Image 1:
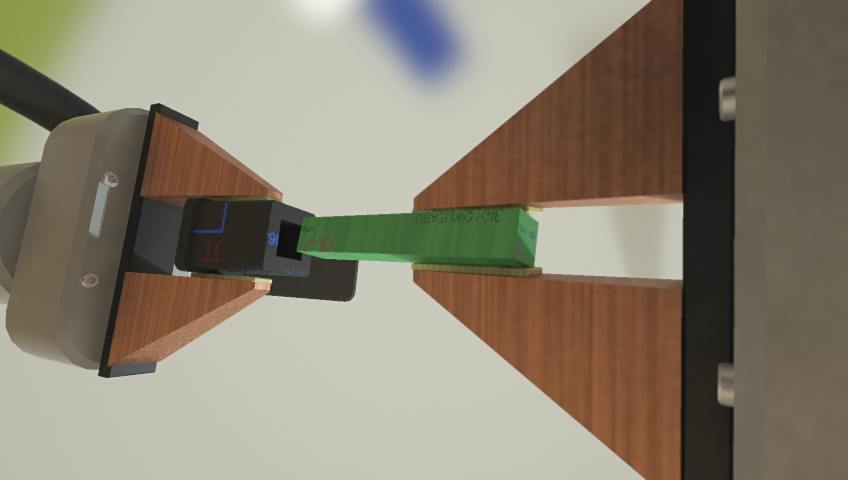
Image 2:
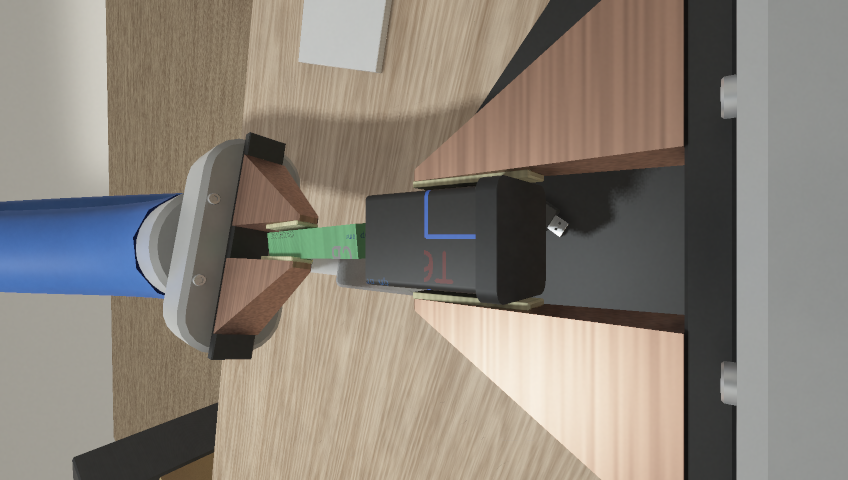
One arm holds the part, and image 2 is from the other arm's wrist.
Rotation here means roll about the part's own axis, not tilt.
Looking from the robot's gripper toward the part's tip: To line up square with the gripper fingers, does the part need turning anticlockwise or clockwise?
anticlockwise
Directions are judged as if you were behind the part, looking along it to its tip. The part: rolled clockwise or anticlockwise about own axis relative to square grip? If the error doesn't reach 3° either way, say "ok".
clockwise
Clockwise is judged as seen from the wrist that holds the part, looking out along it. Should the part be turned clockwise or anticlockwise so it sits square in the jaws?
anticlockwise
